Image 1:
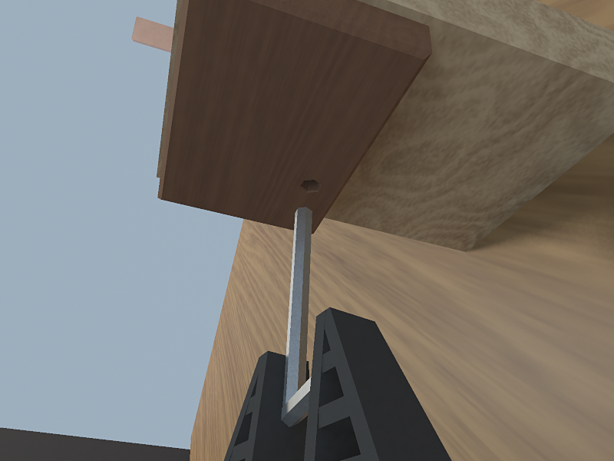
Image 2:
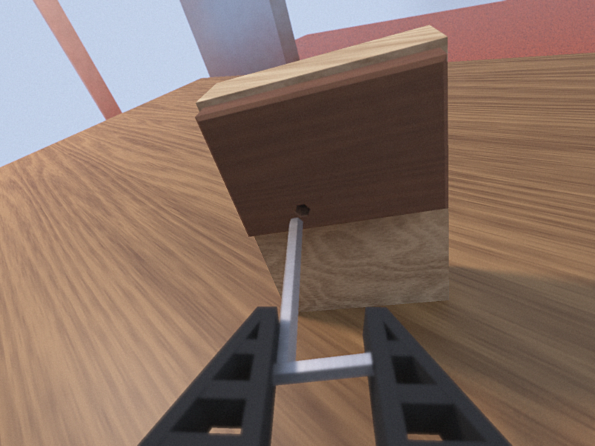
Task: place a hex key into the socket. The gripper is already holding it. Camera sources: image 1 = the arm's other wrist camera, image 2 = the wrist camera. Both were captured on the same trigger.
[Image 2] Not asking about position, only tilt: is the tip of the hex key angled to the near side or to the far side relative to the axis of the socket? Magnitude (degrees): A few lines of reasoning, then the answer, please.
Tip at (296, 222)
50 mm back along its center line: (283, 379)
If it were straight, that would be at (268, 379)
The difference has a component of 2.6 px to the near side
At about 2.58 px/mm, that's 2.6 / 2.58 = 1.0 mm
Its rear end leans asin(1.0 / 50) = 1° that way, so its tip points to the far side
Answer: 1° to the far side
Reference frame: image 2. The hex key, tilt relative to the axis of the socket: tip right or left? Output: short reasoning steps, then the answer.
Tip at (296, 222)
50 mm back along its center line: (283, 379)
If it were straight, that would be at (268, 379)
The difference has a component of 15.1 px right
At about 5.2 px/mm, that's 15.1 / 5.2 = 2.9 mm
Its rear end leans asin(2.9 / 50) = 3° that way, so its tip points left
Answer: Left
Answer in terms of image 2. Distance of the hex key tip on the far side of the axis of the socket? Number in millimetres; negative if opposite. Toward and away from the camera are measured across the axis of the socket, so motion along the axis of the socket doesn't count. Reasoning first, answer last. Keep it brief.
Image 2: tip at (296, 222), socket at (302, 210)
Image 1: tip at (303, 211), socket at (310, 186)
Let g be the gap along the axis, d the offset away from image 2's camera, and s the offset to the right in image 2
s ≈ -1.3 mm
In image 2 it looks 3.9 mm out along the axis: 0.59 g + 0.81 d + 0.01 s = 3.9
In image 1 it looks -1.3 mm across the axis (right is positive): 0.78 d + 0.63 s = -1.3
Solving: g = 7.5 mm, d = -0.6 mm
Answer: -0.6
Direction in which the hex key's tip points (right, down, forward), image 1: [0.04, -0.80, 0.59]
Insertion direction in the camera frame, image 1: [0.06, -0.84, 0.55]
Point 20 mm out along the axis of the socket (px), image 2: (295, 251)
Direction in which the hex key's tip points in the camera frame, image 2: [0.05, -0.59, 0.80]
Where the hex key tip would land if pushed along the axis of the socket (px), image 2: (298, 208)
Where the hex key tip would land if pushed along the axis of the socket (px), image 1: (305, 187)
